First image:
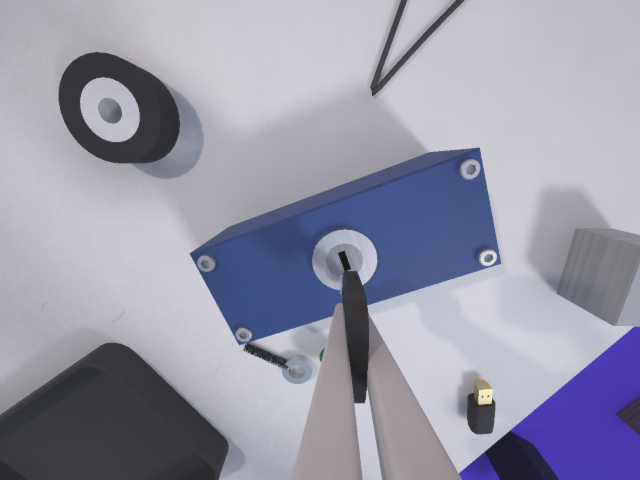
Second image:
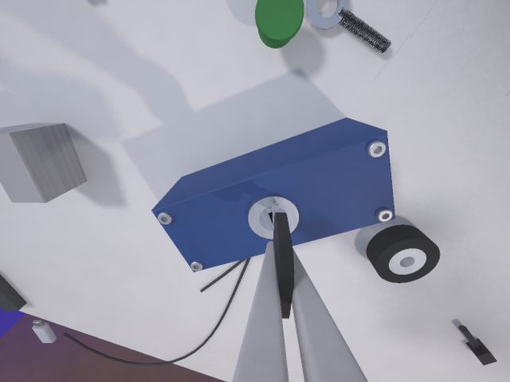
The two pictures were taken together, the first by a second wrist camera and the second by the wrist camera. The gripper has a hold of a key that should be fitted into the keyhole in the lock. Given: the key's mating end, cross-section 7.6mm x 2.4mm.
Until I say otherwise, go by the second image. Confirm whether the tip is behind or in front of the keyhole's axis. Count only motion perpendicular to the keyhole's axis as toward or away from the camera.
In front

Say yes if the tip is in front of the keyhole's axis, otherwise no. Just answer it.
Yes

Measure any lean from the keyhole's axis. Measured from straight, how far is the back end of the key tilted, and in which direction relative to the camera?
4°, away from the camera

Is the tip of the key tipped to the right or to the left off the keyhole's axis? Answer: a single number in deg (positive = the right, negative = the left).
1

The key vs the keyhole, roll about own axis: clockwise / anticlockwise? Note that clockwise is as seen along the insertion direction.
Clockwise

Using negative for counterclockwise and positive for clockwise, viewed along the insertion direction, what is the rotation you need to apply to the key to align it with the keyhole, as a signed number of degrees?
-20°

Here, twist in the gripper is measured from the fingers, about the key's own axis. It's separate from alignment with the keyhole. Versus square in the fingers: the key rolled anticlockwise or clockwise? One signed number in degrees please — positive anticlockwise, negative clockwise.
0
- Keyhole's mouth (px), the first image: (344, 261)
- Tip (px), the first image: (342, 281)
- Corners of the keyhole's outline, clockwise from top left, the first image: (337, 252), (344, 250), (351, 269), (344, 271)
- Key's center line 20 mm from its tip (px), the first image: (347, 307)
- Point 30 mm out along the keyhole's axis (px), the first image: (353, 303)
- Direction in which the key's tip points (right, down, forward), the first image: [0.01, -0.23, 0.97]
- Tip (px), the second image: (275, 205)
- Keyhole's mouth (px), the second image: (273, 218)
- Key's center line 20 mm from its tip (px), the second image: (278, 235)
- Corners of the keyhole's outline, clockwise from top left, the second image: (268, 213), (273, 211), (278, 224), (273, 226)
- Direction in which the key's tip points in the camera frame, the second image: [0.03, -0.50, 0.87]
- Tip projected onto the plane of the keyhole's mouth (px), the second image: (275, 204)
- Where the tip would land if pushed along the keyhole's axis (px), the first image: (342, 280)

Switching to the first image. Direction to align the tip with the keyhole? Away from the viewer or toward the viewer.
Toward
